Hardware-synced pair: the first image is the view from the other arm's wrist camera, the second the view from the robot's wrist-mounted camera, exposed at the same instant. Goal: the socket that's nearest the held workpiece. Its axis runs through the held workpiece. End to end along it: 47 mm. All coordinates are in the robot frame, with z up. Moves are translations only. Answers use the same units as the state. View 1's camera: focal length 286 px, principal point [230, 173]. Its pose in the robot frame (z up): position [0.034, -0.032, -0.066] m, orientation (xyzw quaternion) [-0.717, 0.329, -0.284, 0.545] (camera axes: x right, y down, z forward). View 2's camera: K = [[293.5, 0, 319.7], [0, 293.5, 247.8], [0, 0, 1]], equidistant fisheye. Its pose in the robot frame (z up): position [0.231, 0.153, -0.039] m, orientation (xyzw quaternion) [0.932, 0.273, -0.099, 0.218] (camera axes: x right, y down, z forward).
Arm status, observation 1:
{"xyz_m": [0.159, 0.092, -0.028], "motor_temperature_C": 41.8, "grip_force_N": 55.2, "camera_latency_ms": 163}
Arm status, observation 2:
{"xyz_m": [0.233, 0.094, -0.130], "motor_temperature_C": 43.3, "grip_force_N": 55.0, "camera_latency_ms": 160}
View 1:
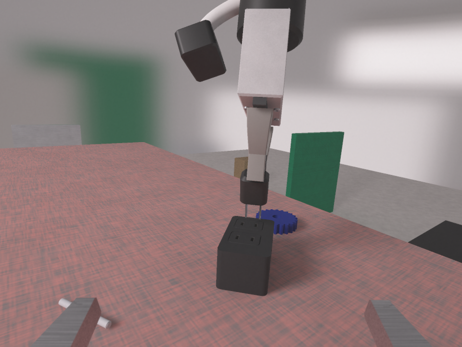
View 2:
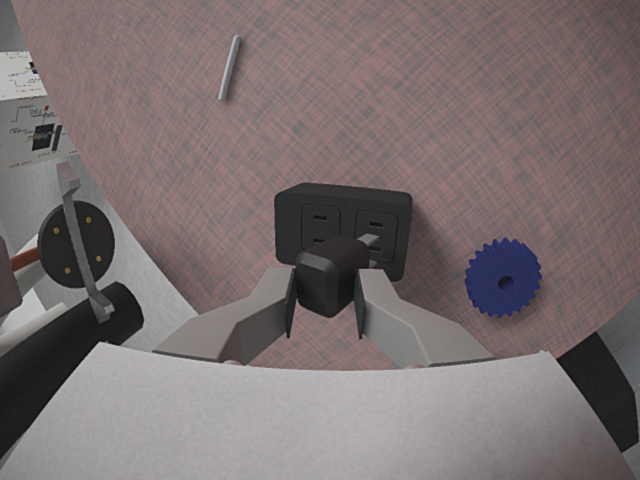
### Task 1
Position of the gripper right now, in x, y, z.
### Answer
[0.233, 0.094, -0.130]

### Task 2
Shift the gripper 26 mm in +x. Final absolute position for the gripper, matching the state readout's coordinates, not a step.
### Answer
[0.259, 0.094, -0.130]

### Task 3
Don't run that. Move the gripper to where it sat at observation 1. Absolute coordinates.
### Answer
[0.159, 0.092, -0.028]
